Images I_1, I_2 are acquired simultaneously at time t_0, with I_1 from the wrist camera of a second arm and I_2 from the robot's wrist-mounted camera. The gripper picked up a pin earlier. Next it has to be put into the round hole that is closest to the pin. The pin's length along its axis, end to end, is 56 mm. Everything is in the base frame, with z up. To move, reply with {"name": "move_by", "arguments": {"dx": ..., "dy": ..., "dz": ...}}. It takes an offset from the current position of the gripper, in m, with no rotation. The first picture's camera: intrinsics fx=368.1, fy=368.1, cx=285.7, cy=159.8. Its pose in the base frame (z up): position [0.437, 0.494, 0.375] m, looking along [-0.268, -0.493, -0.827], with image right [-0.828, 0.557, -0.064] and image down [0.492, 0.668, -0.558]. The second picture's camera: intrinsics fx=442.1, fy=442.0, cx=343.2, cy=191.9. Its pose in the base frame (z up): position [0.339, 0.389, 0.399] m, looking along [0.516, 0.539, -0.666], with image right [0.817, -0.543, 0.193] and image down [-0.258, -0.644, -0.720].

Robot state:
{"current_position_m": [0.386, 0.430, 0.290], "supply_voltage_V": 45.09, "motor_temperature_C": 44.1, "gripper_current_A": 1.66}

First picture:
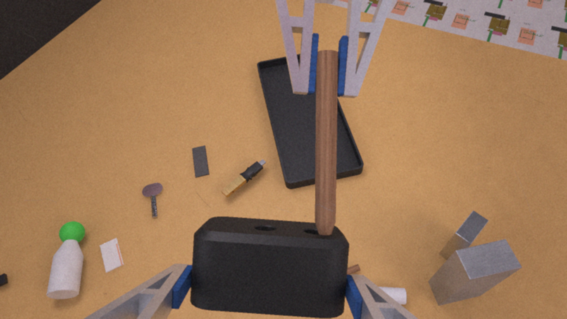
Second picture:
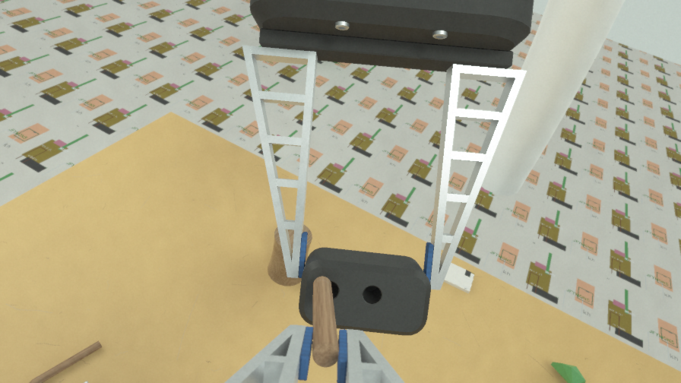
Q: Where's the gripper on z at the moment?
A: 0.290 m
